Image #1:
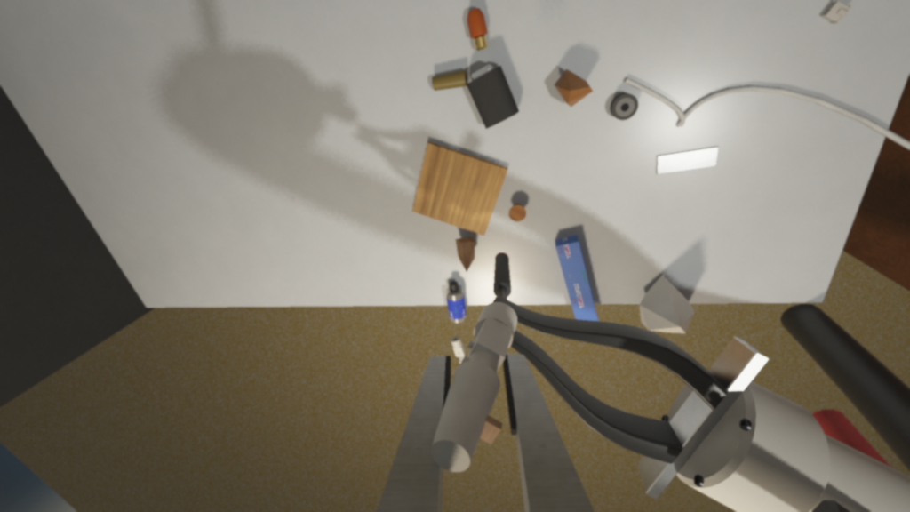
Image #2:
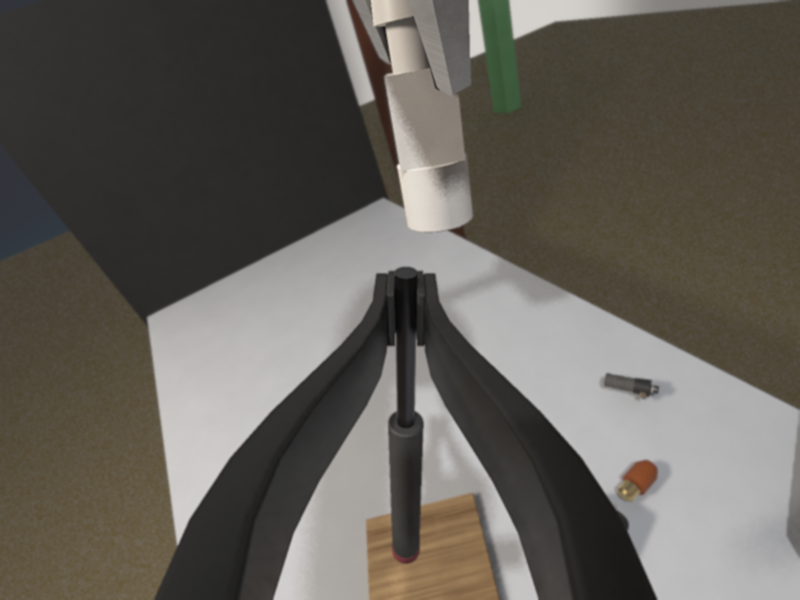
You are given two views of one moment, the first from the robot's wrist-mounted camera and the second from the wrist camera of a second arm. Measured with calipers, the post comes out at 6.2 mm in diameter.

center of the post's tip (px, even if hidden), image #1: (502, 328)
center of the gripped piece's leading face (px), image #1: (498, 318)
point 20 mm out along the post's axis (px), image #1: (502, 347)
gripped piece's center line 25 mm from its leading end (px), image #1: (488, 348)
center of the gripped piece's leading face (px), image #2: (440, 220)
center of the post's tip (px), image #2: (405, 272)
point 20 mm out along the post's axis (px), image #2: (405, 200)
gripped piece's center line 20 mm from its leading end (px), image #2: (429, 141)
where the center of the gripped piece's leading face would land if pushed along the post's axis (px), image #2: (438, 260)
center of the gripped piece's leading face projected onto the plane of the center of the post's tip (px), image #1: (499, 308)

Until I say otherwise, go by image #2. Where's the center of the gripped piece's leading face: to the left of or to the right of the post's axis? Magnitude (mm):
8.7 mm right

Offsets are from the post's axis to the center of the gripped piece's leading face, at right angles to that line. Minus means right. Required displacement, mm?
8.7 mm

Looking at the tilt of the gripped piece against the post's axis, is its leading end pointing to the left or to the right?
right

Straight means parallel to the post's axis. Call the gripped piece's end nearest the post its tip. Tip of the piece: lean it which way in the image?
Left

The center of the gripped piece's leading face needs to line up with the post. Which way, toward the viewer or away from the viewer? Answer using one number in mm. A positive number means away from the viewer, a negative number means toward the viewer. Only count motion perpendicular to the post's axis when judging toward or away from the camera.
-6.6

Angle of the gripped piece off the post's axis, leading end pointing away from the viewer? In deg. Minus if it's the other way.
-6

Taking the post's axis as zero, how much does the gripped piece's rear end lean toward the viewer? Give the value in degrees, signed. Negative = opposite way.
-6

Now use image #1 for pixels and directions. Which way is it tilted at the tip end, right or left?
right

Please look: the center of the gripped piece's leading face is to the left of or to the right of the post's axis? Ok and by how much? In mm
1.8 mm left

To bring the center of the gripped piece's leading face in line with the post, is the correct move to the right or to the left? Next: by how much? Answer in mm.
1.8 mm right
